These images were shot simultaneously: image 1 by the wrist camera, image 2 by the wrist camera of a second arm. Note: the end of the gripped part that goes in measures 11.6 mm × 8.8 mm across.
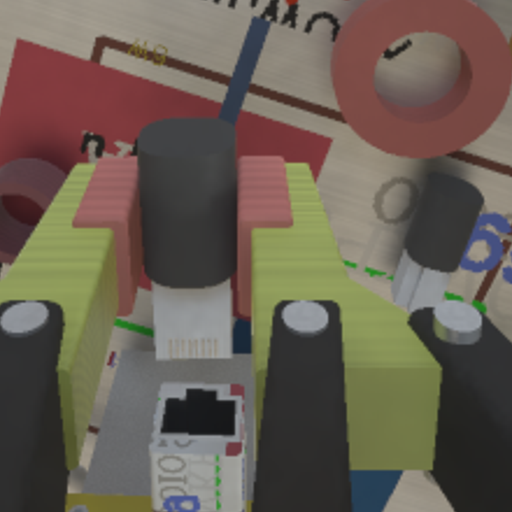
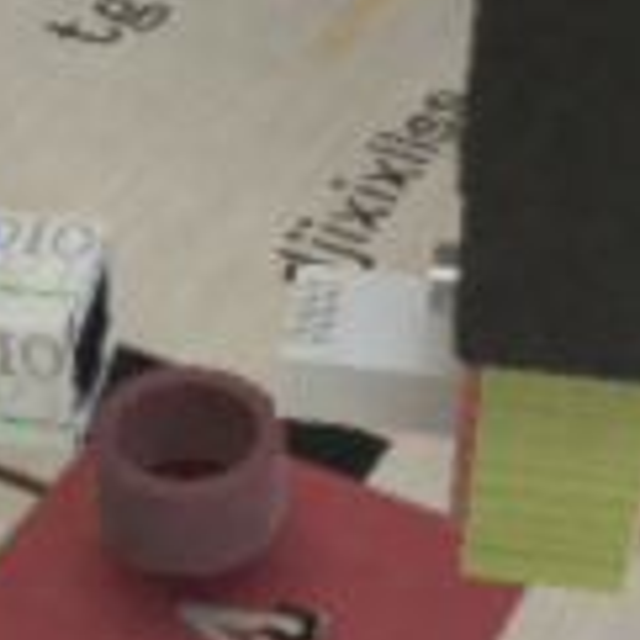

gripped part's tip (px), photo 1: [195, 344]
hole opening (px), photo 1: [199, 416]
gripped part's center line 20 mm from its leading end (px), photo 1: [190, 233]
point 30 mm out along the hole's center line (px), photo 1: [194, 262]
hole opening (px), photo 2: [91, 336]
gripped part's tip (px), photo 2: [285, 338]
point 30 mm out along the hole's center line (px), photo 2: [448, 376]
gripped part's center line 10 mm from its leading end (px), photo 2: [406, 352]
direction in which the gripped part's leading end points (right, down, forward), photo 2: [-0.99, -0.12, 0.12]
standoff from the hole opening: 16.4 mm
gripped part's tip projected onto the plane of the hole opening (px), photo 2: [90, 316]
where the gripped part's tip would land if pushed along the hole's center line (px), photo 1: [197, 427]

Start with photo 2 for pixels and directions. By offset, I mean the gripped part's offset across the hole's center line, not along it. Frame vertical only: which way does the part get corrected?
Toward the bottom

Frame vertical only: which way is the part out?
Toward the top

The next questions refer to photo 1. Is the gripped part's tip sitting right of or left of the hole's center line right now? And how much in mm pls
0.3 mm left
